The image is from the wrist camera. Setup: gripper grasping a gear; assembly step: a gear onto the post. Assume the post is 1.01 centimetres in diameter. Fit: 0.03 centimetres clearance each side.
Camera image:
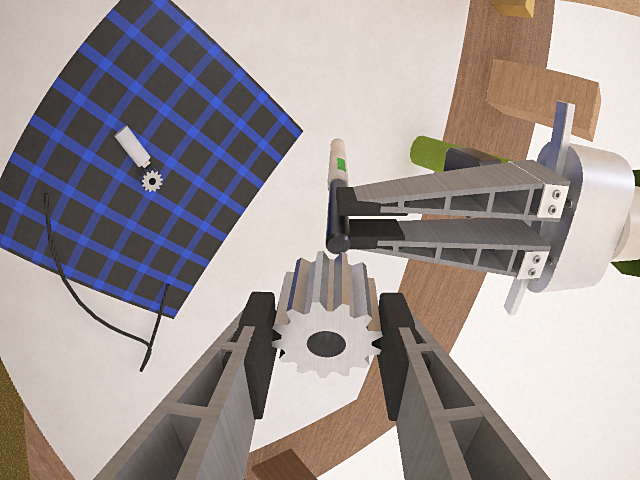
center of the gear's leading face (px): (328, 290)
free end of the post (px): (337, 245)
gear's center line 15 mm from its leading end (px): (327, 322)
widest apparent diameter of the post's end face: 20 px
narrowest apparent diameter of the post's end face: 17 px
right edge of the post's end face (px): (347, 245)
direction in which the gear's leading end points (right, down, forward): [0.06, -0.50, 0.86]
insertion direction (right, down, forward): [0.06, -0.50, 0.86]
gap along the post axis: 28.6 mm
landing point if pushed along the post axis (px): (330, 246)
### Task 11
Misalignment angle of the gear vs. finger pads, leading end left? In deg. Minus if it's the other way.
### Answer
-2
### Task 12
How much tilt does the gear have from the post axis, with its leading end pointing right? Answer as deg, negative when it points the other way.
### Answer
0
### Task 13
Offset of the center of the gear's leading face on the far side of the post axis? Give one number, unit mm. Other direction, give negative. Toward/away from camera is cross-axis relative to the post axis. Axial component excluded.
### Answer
0.4
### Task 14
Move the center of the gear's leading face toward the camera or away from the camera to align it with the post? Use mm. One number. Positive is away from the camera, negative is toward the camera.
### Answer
-0.4
